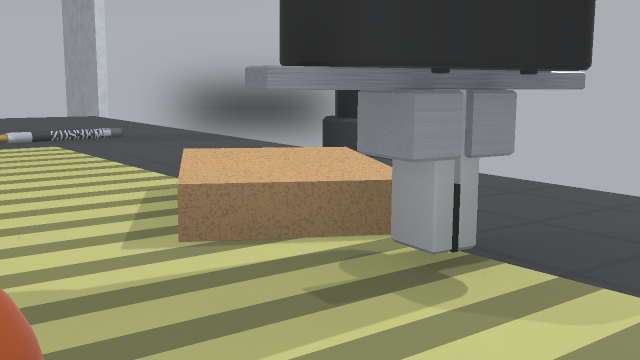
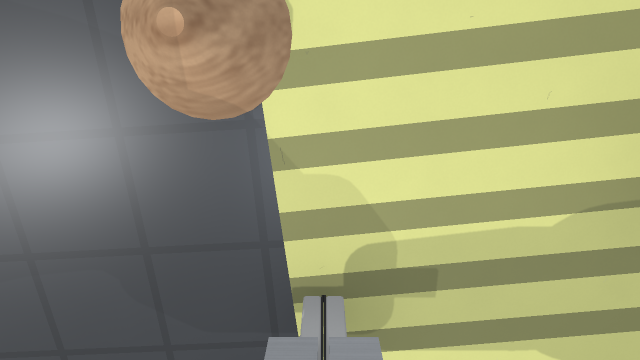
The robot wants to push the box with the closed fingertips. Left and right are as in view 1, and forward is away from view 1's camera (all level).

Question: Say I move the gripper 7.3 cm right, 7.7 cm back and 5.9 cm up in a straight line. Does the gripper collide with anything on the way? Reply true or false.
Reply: false
